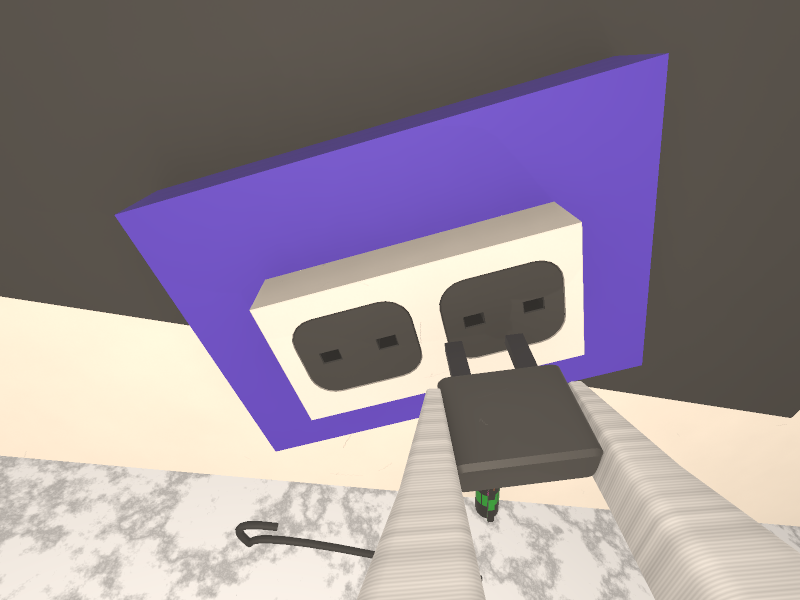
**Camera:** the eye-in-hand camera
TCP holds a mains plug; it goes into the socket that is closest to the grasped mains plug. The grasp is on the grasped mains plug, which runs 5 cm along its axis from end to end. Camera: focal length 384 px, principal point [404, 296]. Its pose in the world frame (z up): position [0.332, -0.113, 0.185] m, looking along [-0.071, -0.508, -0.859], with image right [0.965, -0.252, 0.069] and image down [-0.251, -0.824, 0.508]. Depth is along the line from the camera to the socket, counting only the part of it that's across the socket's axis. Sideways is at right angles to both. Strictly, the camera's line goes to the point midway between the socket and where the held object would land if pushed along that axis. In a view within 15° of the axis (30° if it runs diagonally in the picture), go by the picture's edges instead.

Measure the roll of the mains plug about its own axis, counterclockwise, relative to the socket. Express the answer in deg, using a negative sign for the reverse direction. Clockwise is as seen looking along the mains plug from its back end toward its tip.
-8

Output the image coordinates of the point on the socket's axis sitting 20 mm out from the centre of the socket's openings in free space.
[522, 347]

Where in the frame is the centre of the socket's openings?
[503, 313]

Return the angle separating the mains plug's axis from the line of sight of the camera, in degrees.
46 degrees

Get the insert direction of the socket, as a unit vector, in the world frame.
[0.00, 0.00, -1.00]

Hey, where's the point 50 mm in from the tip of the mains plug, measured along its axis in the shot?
[528, 474]

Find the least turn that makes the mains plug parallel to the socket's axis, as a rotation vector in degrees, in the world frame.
[-6, 1, 0]

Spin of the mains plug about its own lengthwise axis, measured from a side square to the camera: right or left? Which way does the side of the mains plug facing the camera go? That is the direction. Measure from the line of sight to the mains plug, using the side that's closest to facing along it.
right

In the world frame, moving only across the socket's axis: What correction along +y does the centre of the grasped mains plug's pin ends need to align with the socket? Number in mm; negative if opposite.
+6.6

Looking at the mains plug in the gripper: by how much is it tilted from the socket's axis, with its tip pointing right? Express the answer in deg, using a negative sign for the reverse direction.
+3

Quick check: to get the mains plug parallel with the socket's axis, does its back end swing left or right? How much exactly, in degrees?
right, 3 degrees

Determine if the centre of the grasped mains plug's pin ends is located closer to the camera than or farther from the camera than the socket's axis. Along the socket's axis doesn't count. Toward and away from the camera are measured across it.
farther

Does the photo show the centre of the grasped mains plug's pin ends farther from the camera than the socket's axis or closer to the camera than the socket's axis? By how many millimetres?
farther, 4.5 mm

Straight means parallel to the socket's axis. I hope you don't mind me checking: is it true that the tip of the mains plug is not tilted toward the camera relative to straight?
No

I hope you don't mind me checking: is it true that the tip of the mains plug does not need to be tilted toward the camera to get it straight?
Yes

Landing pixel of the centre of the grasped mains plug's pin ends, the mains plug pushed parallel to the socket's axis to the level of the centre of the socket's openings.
[480, 333]

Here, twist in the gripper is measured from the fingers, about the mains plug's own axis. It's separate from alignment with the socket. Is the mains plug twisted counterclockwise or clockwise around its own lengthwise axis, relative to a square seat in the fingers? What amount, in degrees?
counterclockwise, 6 degrees

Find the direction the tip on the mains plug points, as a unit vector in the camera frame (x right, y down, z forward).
[-0.07, -0.60, 0.80]

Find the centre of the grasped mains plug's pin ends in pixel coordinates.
[483, 341]

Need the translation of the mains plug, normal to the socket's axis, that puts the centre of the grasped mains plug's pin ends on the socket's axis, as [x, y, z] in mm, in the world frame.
[9.8, 6.6, 0.0]
